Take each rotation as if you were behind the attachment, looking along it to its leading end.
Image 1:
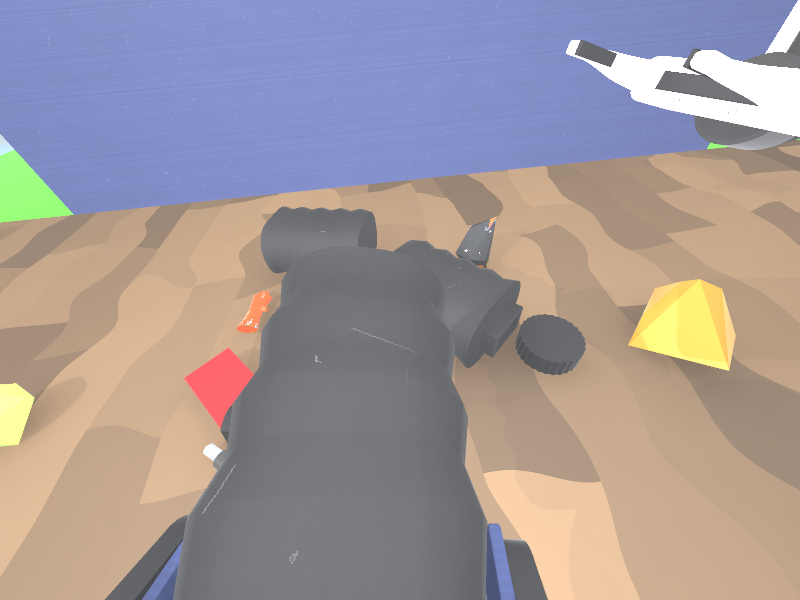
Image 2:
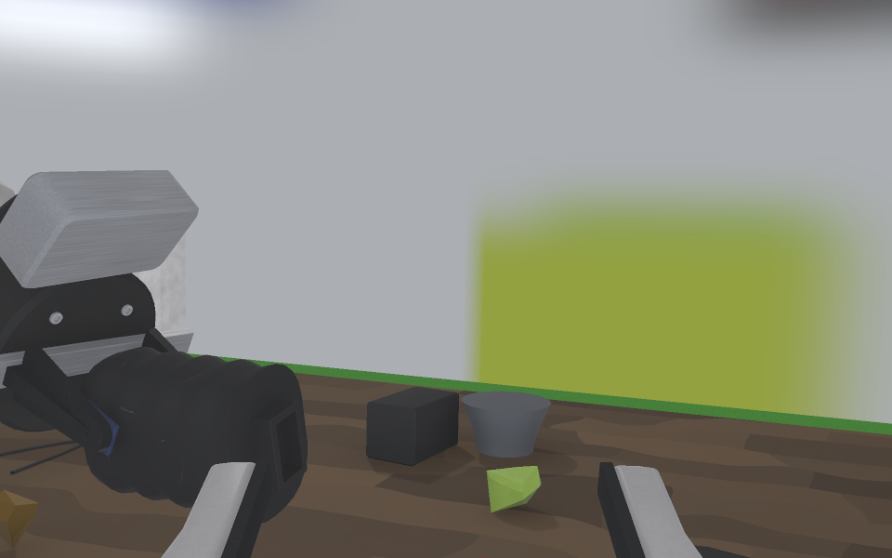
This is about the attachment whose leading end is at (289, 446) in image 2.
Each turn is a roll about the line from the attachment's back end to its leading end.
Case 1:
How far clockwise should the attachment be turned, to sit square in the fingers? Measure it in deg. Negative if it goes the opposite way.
-13
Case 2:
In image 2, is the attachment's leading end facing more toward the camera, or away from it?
Toward
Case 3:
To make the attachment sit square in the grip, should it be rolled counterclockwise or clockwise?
Counterclockwise
